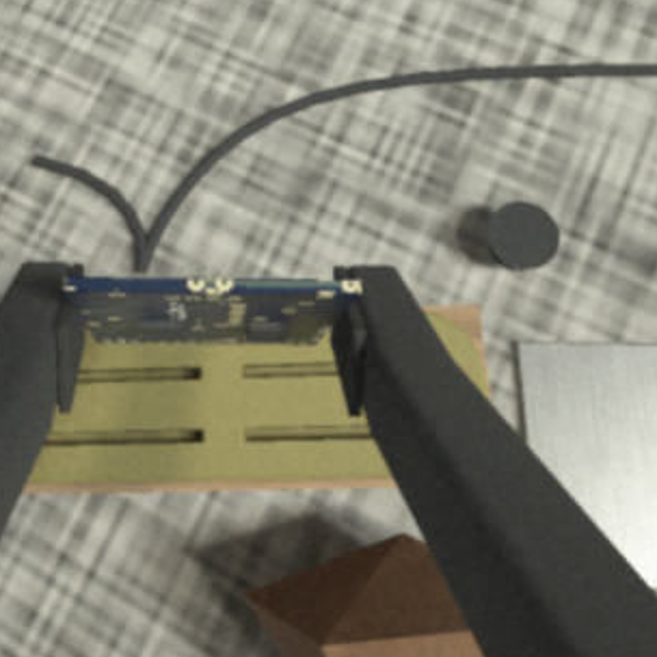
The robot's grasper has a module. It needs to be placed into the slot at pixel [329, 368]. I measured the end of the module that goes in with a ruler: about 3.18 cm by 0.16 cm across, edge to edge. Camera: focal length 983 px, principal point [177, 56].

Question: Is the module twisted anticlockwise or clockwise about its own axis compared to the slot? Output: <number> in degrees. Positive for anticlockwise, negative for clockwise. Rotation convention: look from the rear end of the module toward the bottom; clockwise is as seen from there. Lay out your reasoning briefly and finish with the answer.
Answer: Across its bottom, its midline runs from [96, 337] to [315, 340]
Matched to the slot, that would run from [96, 340] to [315, 336]
So it's rolled about 2° clockwise
Final answer: -2
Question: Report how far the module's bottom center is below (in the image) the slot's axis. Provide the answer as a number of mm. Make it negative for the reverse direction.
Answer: 0.5
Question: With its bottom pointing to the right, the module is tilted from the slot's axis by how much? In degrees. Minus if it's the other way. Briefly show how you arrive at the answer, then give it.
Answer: Bottom at [205, 338]
30 mm back along its center line: [209, 303]
If it were straight, that would be at [175, 303]
The difference has a component of 34.4 px to the right
At about 8.44 px/mm, that's 34.4 / 8.44 = 4.1 mm
Its rear end leans asin(4.1 / 30) = 8° that way, so its bottom points to the left
Final answer: -8
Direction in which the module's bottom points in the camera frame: [0.01, 0.40, 0.92]
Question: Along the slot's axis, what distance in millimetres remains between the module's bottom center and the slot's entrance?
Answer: Hard to tell when looking along the axis: roughly 41 to 62 mm. A side view would settle it.
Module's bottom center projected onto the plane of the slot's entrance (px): [235, 373]
